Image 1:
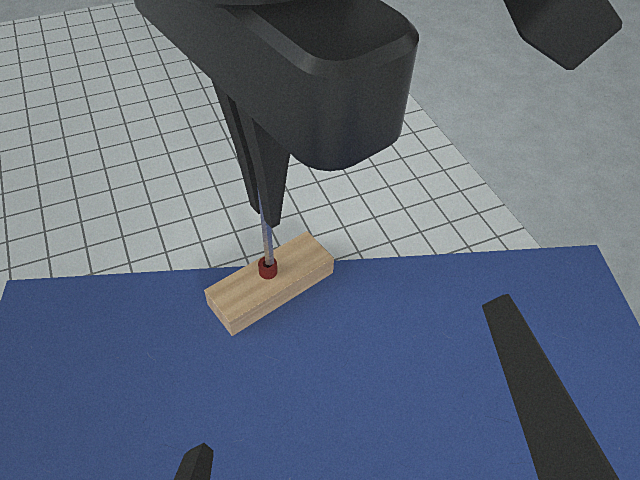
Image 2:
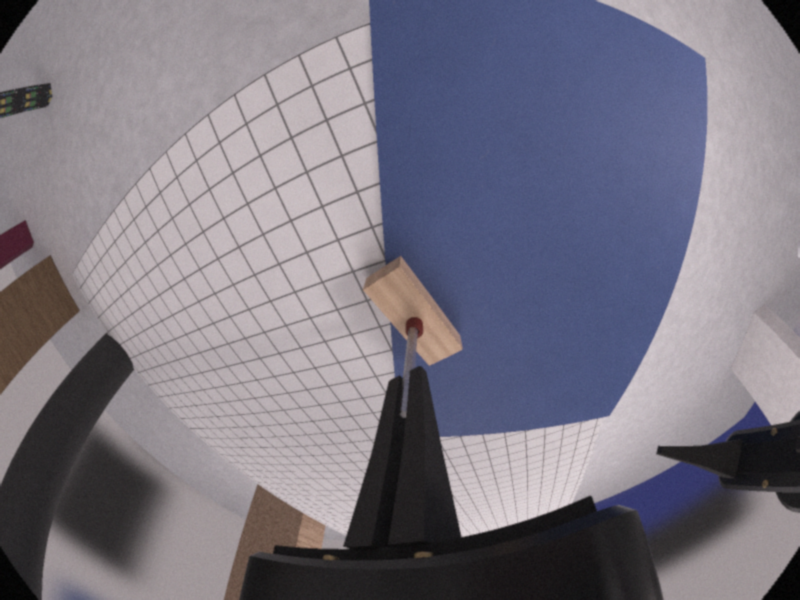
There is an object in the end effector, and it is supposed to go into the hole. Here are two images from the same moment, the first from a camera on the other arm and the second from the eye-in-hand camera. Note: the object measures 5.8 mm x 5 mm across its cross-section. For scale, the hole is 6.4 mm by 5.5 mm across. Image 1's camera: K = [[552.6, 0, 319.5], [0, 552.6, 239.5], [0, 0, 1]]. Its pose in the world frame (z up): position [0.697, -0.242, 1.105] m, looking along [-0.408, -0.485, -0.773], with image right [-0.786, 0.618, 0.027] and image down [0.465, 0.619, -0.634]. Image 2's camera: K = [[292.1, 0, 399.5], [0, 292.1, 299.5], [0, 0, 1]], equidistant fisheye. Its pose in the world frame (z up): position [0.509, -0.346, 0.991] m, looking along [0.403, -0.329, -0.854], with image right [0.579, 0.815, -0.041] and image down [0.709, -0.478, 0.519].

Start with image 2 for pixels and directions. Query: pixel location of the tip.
(413, 330)
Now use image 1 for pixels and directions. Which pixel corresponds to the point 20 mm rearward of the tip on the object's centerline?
(267, 238)
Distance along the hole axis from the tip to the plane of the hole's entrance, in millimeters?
0.3 mm
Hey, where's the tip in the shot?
(269, 262)
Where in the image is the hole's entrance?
(267, 263)
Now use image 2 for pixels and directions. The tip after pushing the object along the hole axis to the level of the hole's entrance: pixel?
(413, 330)
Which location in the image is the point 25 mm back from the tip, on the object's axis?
(410, 359)
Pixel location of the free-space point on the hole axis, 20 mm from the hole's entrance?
(414, 353)
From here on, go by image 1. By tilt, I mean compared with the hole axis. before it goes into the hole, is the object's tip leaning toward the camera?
yes
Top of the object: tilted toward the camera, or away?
Away
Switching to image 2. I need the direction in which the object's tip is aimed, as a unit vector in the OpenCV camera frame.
[0.09, -0.53, 0.84]
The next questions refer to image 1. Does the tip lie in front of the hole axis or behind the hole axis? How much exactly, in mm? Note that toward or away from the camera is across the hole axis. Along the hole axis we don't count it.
0.8 mm behind
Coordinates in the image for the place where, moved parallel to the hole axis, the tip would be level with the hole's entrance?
(269, 262)
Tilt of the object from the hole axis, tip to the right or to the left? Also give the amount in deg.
1° right
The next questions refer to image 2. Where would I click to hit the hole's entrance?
(414, 331)
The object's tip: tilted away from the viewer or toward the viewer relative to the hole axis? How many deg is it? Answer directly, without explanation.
1° toward
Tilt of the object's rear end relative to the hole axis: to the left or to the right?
left
